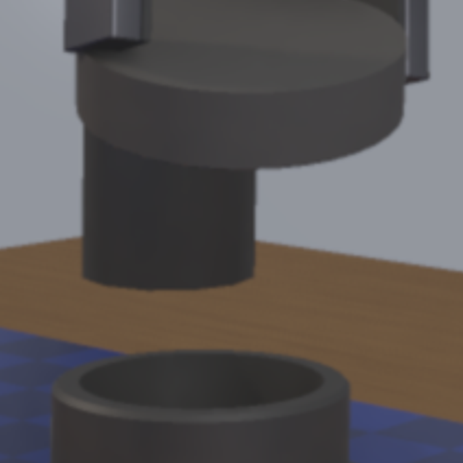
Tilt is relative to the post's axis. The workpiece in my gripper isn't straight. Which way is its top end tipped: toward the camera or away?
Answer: Toward the camera.
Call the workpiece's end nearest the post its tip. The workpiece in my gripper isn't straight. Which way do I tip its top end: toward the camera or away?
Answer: Away from the camera.
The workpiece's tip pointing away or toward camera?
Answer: away
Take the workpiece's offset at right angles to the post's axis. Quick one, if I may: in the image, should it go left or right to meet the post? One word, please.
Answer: left
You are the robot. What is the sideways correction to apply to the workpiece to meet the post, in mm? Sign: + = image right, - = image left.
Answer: -6.5 mm
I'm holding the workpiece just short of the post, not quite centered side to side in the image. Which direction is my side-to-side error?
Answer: Rightward.
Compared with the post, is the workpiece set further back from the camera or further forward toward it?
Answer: Further back
